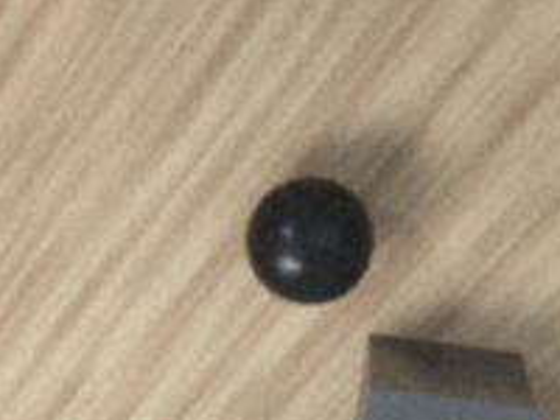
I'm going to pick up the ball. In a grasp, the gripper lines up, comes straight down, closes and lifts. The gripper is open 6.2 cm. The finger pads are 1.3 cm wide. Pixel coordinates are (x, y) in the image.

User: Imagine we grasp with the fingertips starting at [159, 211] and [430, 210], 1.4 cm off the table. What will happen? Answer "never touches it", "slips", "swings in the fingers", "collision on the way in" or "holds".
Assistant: holds
